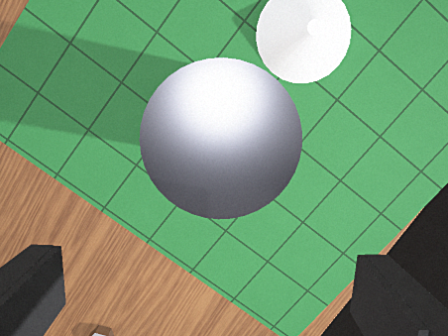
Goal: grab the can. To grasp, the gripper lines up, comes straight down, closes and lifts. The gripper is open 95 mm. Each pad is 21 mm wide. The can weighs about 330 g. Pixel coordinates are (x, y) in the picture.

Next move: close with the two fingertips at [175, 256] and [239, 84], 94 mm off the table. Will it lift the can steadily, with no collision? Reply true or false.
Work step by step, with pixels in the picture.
Way in: a finger hits the can at [219, 72].
Answer: false
